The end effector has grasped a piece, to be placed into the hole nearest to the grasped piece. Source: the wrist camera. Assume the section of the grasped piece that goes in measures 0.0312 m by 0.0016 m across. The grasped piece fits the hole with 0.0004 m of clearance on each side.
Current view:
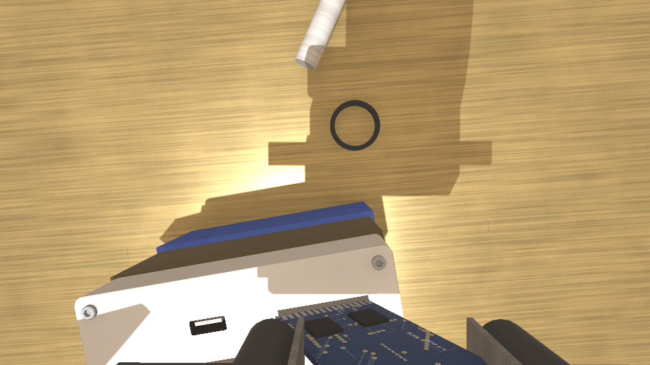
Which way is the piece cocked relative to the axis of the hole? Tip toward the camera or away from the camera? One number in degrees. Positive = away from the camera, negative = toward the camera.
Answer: +5
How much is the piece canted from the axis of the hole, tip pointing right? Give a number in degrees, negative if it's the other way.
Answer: -26
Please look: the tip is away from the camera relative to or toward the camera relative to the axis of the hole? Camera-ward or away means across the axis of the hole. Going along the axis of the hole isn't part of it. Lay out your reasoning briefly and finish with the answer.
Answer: Tip at (324, 309), hole at (323, 306)
Gap along the axis ≈ 14.2 mm
Pushed straight in, it lands at (324, 292)
Its miss has a component of 13.3 px toward the camera
Scale that way ≈ 2.83 px/mm
Offset = 13.3 / 2.83 = 4.7 mm
Answer: toward
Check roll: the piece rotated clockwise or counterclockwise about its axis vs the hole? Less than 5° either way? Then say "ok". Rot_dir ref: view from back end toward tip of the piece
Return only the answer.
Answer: clockwise
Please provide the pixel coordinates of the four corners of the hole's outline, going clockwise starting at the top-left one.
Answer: (277, 310), (368, 294), (369, 301), (278, 317)
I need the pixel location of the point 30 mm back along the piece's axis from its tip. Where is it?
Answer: (381, 350)
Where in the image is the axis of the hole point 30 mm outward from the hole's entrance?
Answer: (322, 353)
